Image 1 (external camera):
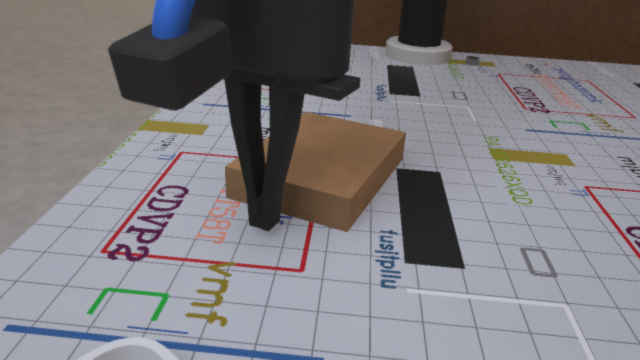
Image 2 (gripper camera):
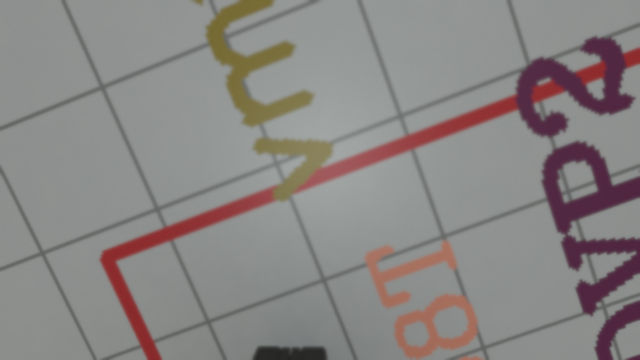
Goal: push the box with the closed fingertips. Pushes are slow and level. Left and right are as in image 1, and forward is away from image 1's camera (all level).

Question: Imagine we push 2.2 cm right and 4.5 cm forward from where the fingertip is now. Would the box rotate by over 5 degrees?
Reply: No.
